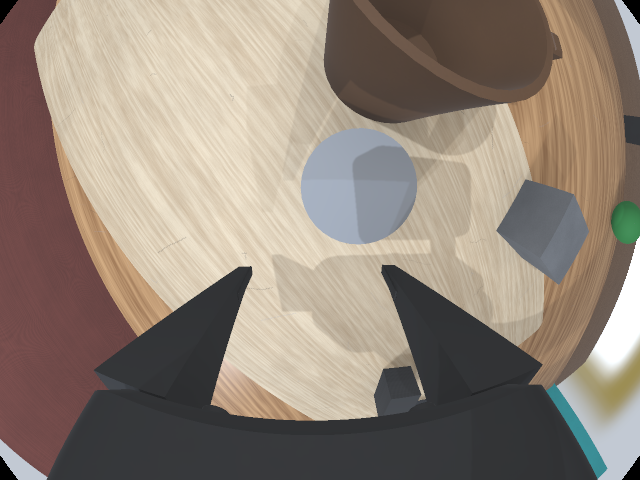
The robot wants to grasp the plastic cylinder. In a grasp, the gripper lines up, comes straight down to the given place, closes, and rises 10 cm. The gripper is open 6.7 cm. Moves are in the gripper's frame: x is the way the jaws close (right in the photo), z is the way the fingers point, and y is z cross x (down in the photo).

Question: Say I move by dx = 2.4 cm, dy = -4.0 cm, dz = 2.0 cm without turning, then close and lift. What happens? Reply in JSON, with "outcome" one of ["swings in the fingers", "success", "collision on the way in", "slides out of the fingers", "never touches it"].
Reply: {"outcome": "success"}

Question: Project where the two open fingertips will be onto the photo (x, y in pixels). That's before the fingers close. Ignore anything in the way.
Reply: (297, 184) and (418, 186)

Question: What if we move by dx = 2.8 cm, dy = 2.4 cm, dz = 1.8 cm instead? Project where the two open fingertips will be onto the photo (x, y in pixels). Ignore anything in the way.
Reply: (307, 289) and (410, 285)

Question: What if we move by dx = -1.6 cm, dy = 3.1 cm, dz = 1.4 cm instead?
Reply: (240, 301) and (346, 301)
